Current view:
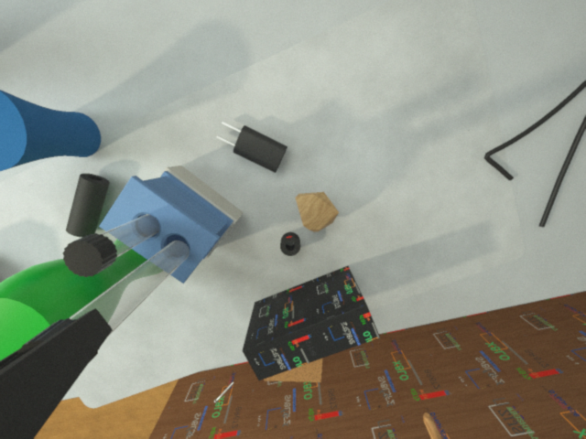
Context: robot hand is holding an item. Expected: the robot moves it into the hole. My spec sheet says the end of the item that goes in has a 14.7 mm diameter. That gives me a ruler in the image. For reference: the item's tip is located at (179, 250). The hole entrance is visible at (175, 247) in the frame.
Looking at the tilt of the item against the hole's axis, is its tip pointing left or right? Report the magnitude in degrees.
0 degrees
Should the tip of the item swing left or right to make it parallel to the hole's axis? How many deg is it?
0 degrees
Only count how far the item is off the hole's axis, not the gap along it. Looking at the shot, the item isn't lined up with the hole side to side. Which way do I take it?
Left
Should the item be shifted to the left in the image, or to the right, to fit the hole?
It should be shifted to the left.
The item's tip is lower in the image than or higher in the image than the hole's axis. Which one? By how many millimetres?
lower, 2 mm
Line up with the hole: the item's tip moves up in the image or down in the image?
up
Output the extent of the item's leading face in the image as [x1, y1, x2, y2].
[169, 241, 188, 259]
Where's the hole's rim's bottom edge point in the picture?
(176, 258)
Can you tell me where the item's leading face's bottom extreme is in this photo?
(180, 259)
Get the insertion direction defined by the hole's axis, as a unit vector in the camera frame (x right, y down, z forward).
[0.00, -0.26, 0.96]
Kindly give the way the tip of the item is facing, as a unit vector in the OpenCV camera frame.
[0.00, -0.26, 0.96]
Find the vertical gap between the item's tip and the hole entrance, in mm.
2 mm
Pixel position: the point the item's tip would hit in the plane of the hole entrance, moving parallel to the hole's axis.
(180, 249)
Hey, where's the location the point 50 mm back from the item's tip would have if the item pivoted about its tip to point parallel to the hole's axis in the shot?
(141, 283)
